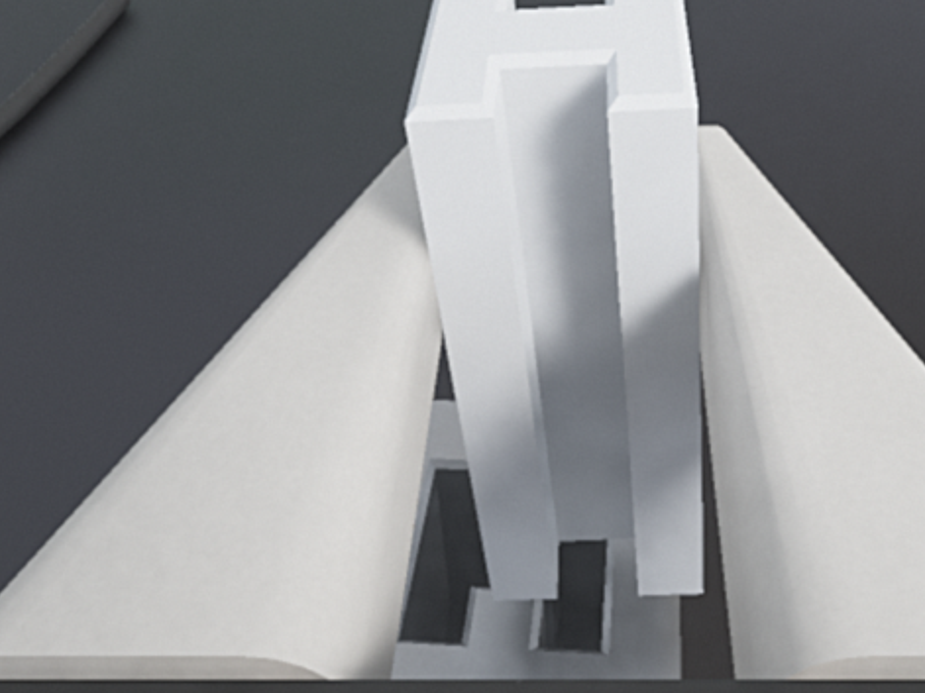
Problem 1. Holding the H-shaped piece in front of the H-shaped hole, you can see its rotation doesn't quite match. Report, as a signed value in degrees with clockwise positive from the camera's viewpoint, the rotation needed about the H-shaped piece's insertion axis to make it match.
+3 degrees

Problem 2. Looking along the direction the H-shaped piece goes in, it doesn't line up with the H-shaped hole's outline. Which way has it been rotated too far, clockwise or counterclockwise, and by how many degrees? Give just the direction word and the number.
counterclockwise 3

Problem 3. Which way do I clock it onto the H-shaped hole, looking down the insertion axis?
Clockwise

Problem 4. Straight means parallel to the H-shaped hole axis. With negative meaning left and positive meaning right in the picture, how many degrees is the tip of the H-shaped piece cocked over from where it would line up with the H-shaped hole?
3°

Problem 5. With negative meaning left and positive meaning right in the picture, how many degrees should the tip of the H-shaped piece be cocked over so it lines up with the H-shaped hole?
-3°

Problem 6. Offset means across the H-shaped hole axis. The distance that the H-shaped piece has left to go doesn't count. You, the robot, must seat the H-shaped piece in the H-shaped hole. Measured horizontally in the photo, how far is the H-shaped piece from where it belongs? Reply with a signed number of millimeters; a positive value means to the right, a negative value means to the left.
+12.3 mm

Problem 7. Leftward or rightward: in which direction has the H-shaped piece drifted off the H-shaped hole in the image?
Rightward

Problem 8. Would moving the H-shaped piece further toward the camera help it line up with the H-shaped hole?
No
